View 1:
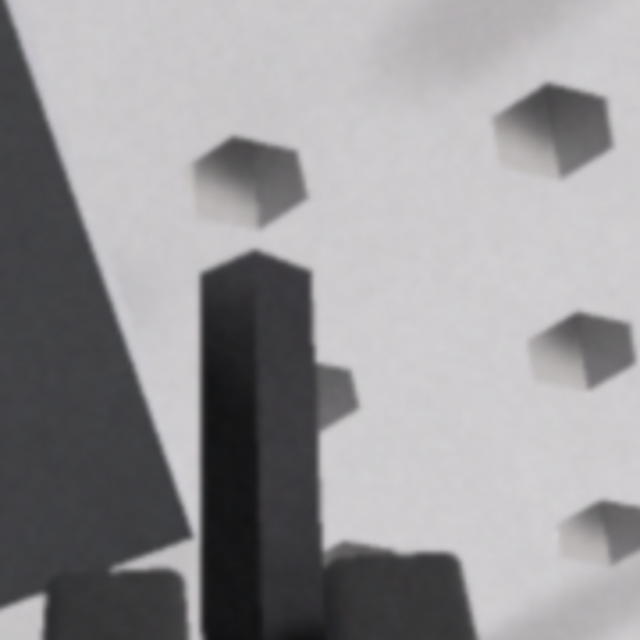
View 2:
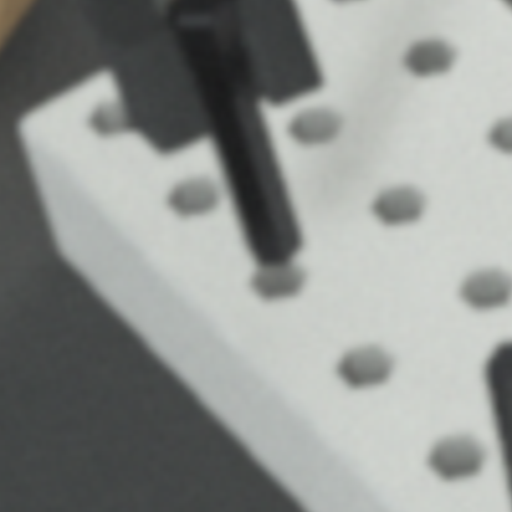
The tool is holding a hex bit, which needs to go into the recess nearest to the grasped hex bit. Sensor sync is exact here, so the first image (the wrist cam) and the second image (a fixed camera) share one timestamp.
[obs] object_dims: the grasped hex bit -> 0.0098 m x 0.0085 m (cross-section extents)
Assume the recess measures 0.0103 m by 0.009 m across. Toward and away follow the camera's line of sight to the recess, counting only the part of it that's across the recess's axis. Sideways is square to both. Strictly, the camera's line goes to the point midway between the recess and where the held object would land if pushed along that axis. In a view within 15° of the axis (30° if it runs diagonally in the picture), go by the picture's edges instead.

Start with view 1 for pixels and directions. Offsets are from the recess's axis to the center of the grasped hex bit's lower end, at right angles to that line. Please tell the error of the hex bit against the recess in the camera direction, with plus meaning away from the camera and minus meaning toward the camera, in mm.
+2 mm

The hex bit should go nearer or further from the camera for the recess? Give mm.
Nearer, 2 mm.

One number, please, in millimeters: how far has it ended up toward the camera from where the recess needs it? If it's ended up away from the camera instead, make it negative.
-2 mm

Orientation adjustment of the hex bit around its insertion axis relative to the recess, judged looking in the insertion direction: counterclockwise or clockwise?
counterclockwise

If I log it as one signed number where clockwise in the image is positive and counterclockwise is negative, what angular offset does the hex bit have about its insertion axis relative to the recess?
9.1°

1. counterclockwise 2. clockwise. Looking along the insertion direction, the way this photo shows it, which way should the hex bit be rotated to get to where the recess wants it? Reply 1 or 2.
1

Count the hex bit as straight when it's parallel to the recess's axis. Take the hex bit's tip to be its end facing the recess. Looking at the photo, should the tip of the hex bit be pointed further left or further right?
It should be pointed further left.

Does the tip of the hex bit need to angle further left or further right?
Further left
